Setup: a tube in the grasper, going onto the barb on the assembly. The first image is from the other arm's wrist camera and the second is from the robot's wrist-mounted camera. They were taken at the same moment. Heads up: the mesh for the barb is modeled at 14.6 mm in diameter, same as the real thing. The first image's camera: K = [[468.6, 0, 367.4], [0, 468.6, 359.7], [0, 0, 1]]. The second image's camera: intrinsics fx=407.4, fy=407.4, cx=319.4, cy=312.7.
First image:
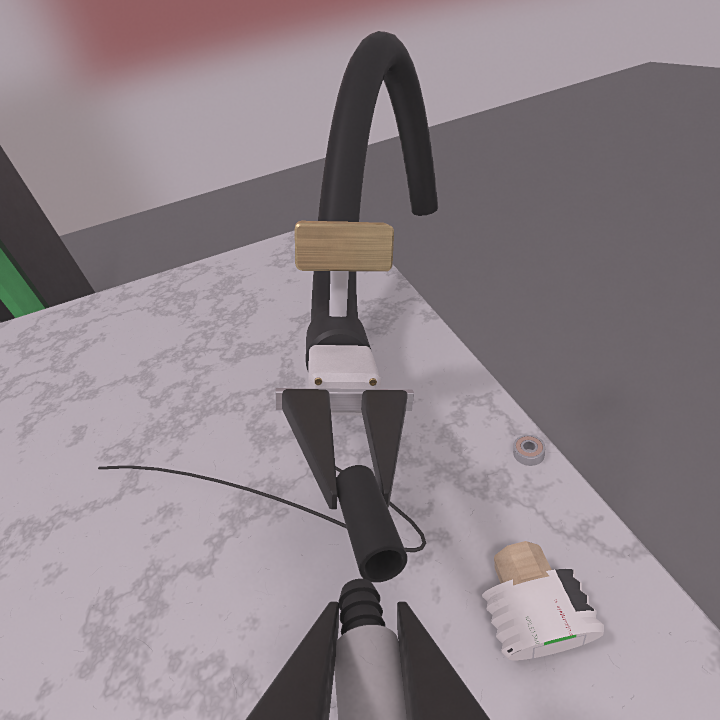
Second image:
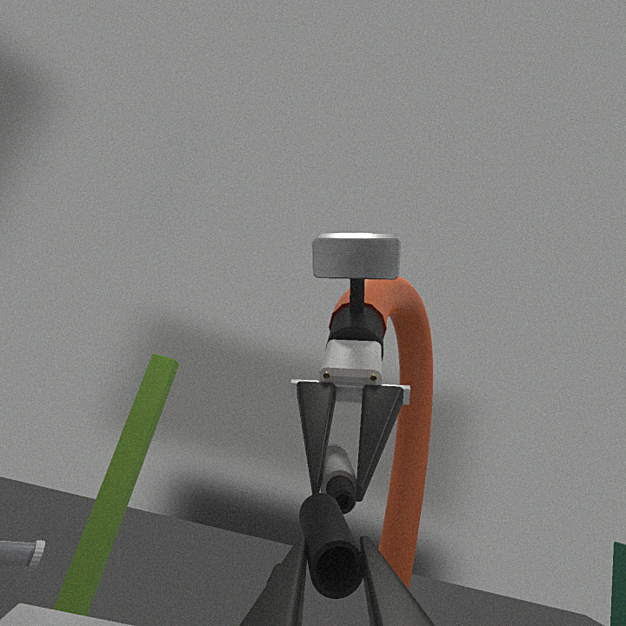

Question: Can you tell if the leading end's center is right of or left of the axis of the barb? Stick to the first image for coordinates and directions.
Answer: right
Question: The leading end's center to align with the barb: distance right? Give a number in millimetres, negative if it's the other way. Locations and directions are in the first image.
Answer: -10.8
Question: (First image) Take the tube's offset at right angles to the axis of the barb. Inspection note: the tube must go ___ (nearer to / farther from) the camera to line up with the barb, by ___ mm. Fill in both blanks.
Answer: Nearer to, 3.6 mm
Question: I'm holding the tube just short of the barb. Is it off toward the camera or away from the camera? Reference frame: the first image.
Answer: It's off away from the camera.
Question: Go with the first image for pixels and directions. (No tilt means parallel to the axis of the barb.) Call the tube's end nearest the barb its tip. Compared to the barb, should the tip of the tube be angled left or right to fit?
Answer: Left.
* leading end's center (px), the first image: (383, 565)
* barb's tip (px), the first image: (357, 589)
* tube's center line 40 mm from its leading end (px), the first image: (358, 492)
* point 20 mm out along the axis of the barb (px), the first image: (351, 543)
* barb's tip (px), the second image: (342, 501)
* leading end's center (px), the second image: (319, 514)
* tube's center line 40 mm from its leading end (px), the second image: (334, 558)
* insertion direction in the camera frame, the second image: [-0.02, 0.11, 0.99]
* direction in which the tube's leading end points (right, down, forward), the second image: [-0.13, 0.09, 0.99]
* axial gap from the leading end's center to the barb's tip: 10.5 mm
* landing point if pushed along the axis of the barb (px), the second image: (319, 506)
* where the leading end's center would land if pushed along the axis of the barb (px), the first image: (389, 589)
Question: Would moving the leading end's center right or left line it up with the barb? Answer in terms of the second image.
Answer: right
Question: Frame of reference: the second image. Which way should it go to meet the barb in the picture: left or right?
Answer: Right
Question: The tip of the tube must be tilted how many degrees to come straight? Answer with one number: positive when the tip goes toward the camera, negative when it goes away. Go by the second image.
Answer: -2°
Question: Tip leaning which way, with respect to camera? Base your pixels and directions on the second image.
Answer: Toward the camera.
